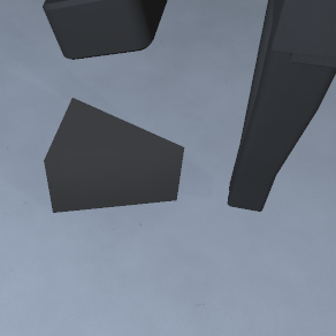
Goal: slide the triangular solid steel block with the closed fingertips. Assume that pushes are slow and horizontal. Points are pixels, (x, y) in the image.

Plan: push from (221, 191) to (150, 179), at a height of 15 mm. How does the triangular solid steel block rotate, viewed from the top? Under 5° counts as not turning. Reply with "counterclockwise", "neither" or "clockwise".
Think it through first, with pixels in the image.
In the image, it goes mostly left.
The center of mass is at (100, 161). Projected to the push's height, it's at (101, 168).
The push's line passes through the center of mass.
Pushing left, through the center of mass, slides it with almost no turn.
Answer: neither
